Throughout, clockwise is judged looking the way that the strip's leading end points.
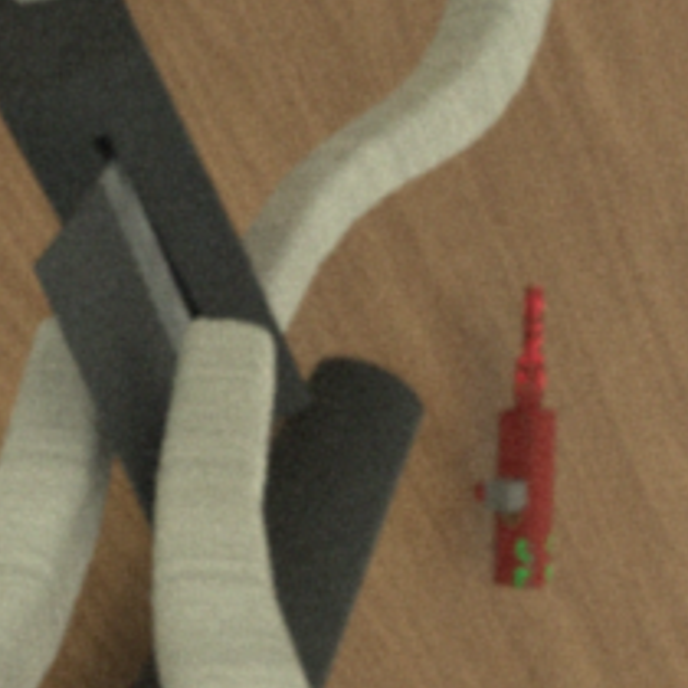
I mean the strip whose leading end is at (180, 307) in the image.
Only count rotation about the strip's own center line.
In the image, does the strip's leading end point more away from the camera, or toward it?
Away
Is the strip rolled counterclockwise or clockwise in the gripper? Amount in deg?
Counterclockwise, 23°
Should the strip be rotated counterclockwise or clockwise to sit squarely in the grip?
Clockwise
